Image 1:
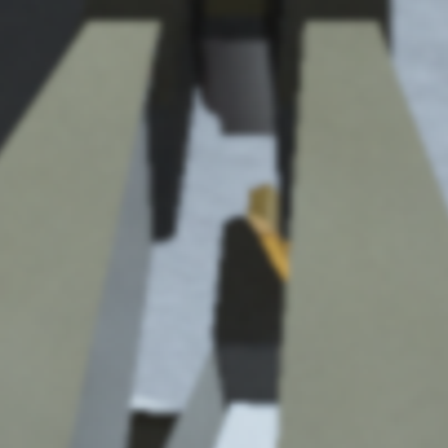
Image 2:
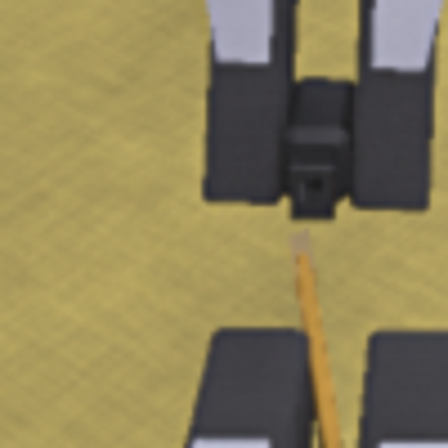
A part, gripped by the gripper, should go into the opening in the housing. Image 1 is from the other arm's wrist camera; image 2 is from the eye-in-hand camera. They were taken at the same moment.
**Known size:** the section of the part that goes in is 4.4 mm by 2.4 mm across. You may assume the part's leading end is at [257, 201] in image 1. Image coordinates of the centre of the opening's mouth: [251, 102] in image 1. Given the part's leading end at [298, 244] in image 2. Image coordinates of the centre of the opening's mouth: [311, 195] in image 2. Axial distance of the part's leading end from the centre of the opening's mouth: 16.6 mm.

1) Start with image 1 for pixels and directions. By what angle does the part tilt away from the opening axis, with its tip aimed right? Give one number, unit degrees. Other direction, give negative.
-11

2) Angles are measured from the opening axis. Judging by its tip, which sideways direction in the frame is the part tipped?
Left
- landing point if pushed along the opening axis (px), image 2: [311, 174]
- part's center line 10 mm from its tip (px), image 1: [278, 233]
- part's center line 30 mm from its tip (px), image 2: [326, 420]
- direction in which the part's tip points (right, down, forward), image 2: [-0.17, -0.41, 0.90]

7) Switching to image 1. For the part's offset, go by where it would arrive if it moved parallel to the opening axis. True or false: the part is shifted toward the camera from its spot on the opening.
True

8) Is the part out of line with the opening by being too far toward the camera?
Yes
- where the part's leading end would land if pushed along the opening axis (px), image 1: [248, 128]
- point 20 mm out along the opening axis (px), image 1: [261, 189]
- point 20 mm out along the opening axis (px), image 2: [296, 282]
